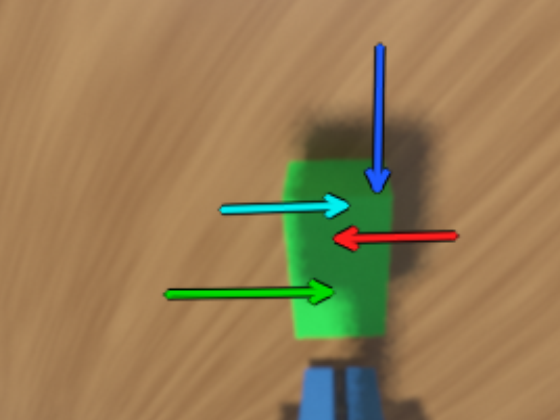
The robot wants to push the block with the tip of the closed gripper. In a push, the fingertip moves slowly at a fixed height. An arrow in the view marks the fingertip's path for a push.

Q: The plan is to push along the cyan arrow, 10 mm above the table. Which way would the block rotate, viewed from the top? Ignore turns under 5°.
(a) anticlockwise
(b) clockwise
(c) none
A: b

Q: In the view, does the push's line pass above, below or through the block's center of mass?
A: Above it

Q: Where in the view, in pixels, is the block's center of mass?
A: (338, 251)

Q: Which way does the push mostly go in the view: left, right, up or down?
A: right
